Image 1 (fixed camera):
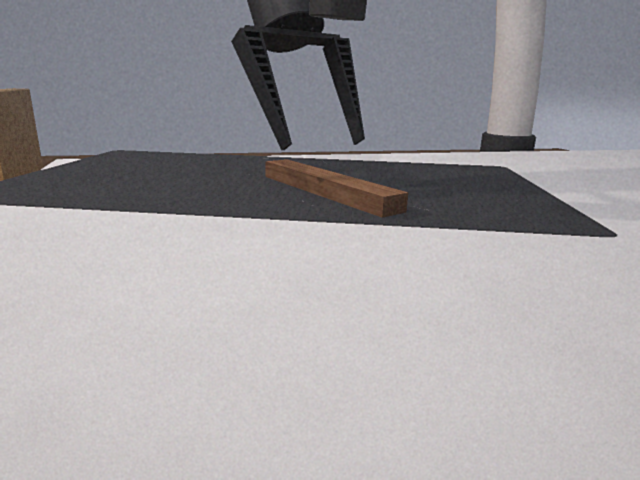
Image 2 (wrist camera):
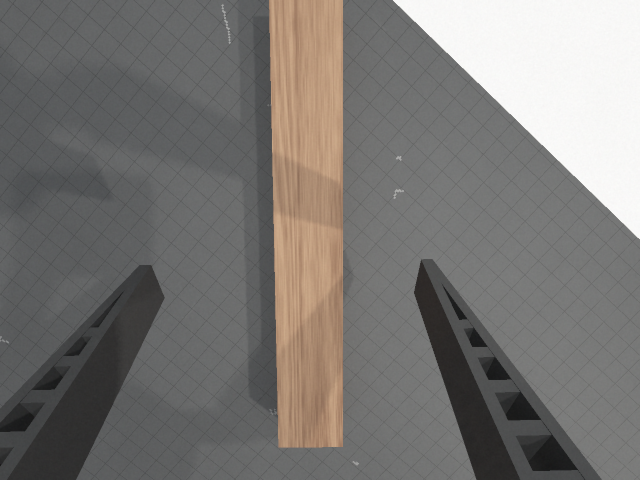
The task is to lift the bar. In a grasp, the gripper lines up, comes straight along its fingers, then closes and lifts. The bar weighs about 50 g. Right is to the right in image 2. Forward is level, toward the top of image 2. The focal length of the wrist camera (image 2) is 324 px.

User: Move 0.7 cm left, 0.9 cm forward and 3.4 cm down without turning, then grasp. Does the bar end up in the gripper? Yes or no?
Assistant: Yes

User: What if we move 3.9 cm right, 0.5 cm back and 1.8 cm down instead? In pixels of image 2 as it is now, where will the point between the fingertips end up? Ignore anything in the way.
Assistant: (395, 282)

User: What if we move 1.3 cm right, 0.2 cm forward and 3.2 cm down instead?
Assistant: (325, 257)

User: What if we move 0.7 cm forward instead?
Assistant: (287, 257)

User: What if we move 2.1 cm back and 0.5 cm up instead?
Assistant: (287, 349)

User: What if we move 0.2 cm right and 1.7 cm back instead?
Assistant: (294, 330)
